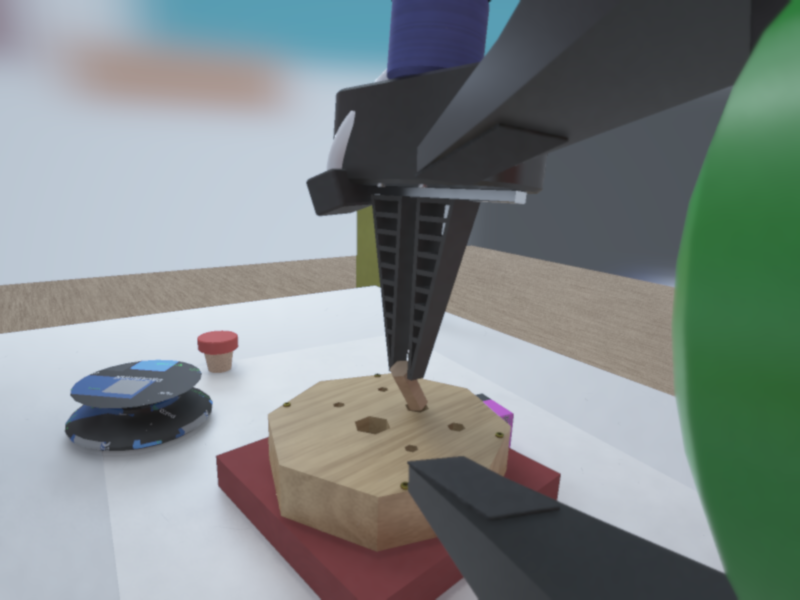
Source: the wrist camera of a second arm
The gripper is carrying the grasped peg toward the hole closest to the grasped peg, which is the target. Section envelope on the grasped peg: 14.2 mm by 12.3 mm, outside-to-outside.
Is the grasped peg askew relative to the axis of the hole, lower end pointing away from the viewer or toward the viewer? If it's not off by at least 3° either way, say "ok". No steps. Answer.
Away

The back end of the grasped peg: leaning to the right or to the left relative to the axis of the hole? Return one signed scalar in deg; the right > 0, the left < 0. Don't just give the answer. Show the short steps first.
Lower end at (417, 402)
30 mm back along its center line: (402, 372)
If it were straight, that would be at (420, 359)
The difference has a component of 16.9 px to the left
At about 1.6 px/mm, that's 16.9 / 1.6 = 10.6 mm
Its back end leans asin(10.6 / 30) = 21° that way, so its lower end points to the right
So: -21

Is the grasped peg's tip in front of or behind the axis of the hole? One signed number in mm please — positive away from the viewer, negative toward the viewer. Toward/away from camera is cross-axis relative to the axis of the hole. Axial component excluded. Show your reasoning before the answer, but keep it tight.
Lower end at (417, 402), hole at (417, 406)
Gap along the axis ≈ 3.9 mm
Pushed straight in, it lands at (417, 408)
Its miss has a component of 1.1 px toward the viewer
Scale that way ≈ 0.7 px/mm
Offset = 1.1 / 0.7 = 1.6 mm
So: -1.6
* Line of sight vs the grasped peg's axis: 44°
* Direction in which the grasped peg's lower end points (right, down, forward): [0.34, 0.73, 0.59]
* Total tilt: 32°
